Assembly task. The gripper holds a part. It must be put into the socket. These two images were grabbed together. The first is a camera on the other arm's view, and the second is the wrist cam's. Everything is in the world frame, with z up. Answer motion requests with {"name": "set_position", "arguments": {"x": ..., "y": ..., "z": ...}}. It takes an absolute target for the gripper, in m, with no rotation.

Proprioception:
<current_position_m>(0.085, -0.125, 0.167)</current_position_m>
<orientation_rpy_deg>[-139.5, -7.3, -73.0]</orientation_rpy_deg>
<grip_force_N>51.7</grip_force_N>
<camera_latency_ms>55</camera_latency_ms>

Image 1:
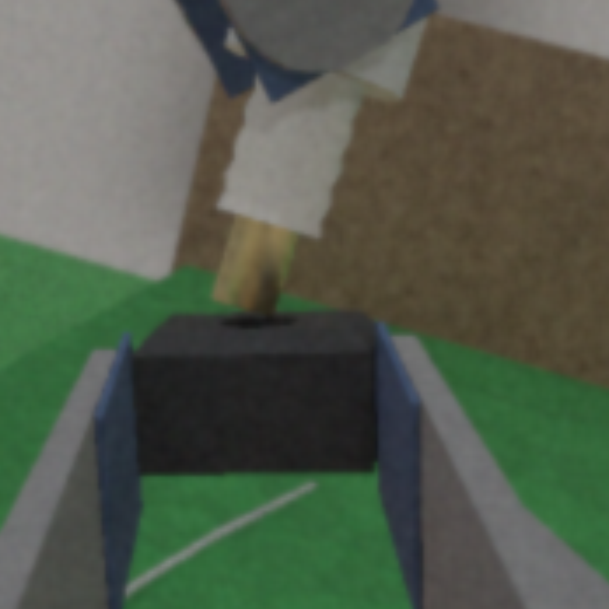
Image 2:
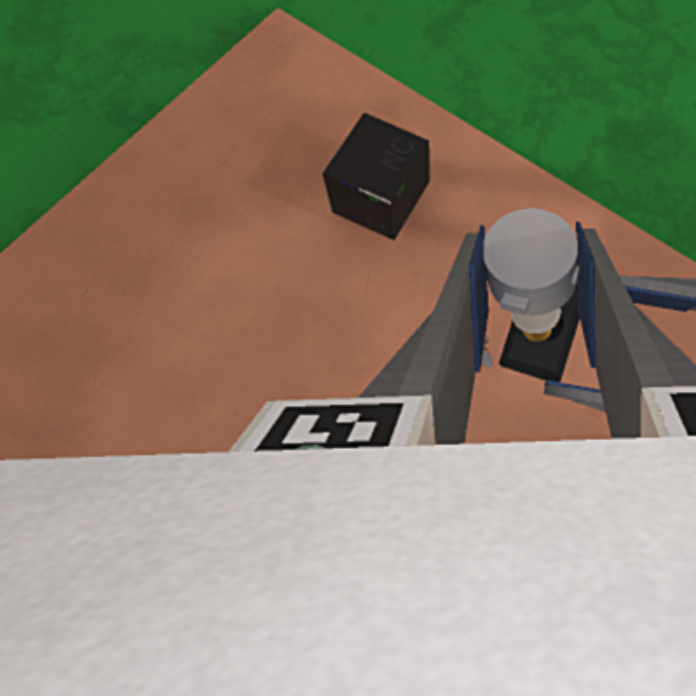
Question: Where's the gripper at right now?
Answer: (0.085, -0.125, 0.167)
